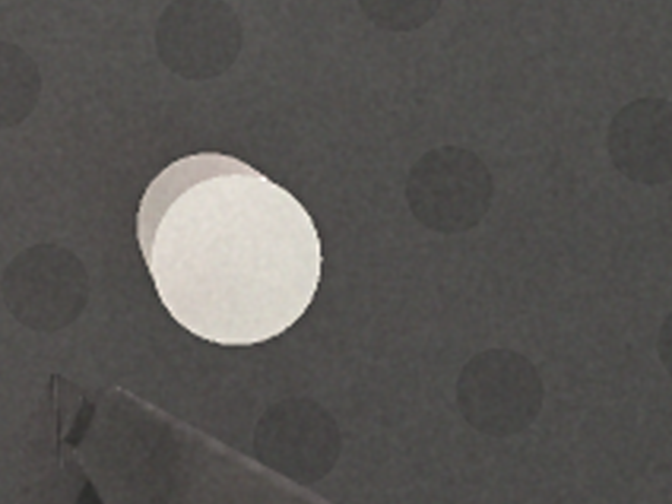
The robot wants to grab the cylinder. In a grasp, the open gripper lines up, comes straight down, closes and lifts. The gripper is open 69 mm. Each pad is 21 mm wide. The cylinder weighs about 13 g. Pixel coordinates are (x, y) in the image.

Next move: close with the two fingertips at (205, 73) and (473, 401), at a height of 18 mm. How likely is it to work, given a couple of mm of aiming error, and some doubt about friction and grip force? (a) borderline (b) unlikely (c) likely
a
